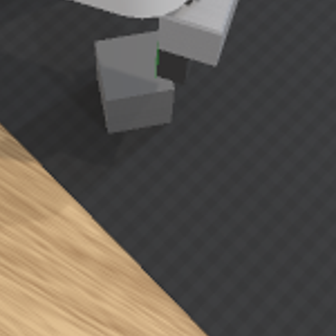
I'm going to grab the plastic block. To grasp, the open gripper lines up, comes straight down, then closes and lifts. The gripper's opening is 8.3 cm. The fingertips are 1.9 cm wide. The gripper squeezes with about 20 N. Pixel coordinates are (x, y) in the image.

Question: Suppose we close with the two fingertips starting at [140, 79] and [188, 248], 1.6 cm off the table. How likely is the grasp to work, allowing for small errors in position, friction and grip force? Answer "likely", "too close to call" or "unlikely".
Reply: unlikely
